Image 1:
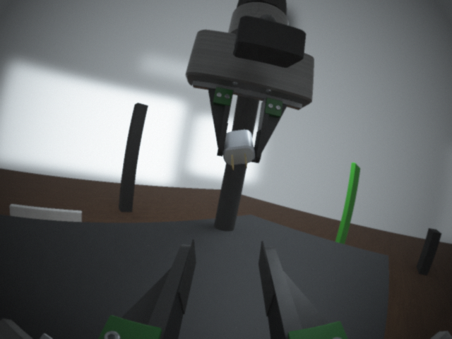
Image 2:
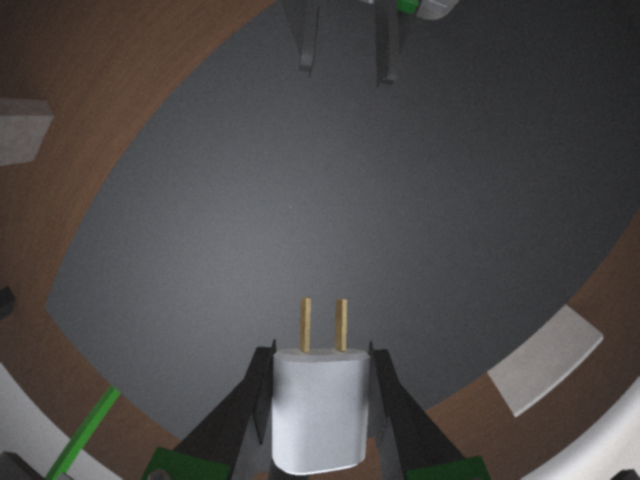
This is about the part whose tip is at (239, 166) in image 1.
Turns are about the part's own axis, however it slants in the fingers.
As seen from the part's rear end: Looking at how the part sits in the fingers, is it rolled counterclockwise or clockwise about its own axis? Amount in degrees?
20 degrees clockwise
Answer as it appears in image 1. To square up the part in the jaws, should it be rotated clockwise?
yes
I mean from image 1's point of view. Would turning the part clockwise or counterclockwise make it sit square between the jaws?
clockwise
